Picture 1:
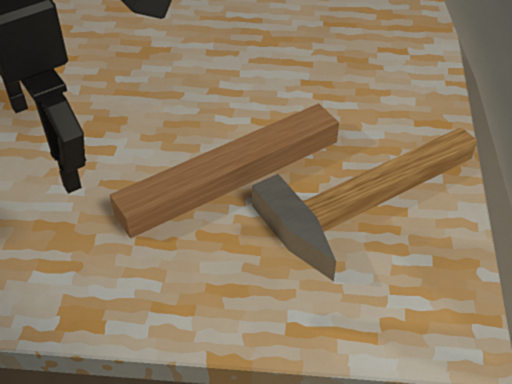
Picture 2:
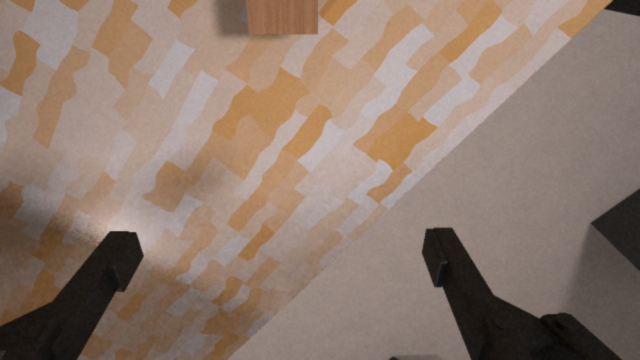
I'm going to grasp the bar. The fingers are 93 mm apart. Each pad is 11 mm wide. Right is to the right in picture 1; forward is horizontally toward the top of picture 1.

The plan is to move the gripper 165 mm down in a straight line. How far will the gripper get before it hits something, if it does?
About 128 mm
